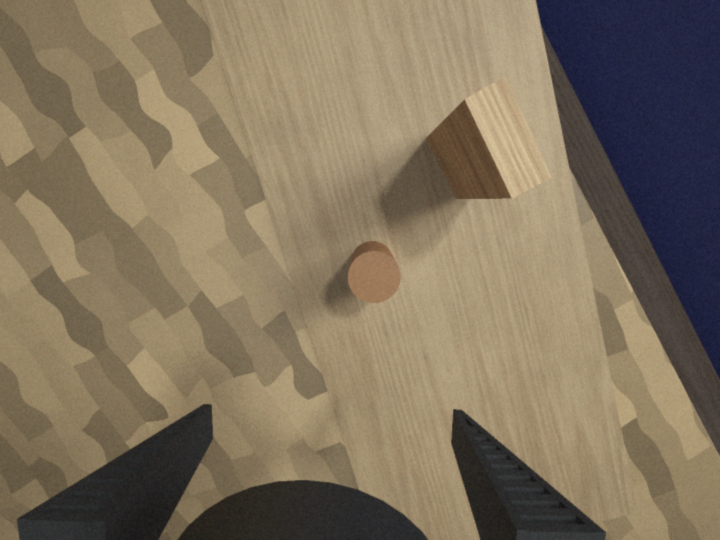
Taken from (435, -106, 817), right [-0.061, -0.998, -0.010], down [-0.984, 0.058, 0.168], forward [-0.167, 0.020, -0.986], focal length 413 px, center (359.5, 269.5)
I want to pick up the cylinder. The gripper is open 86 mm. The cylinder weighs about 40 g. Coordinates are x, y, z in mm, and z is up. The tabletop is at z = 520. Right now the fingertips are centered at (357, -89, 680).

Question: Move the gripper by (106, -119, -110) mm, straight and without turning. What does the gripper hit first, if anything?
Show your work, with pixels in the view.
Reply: Path of the gripper's tip: (332, 423) to (539, 140)
Height above the table: 160 mm to 51 mm
After 175 mm, a finger hits the tall block at (474, 116).
Answer: The tall block

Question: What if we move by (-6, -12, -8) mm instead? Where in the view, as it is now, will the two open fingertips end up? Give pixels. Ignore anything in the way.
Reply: (254, 422) and (480, 427)

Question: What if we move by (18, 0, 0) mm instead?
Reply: (206, 374) and (450, 379)

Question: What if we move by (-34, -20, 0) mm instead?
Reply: (277, 502) and (508, 507)

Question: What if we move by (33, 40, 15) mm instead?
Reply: (57, 355) and (331, 361)

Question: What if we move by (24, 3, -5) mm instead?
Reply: (200, 353) and (437, 358)

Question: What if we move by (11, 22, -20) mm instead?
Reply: (173, 374) and (386, 378)

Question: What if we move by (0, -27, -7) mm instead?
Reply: (290, 407) and (520, 412)

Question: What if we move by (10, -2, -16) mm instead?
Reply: (230, 375) and (448, 379)
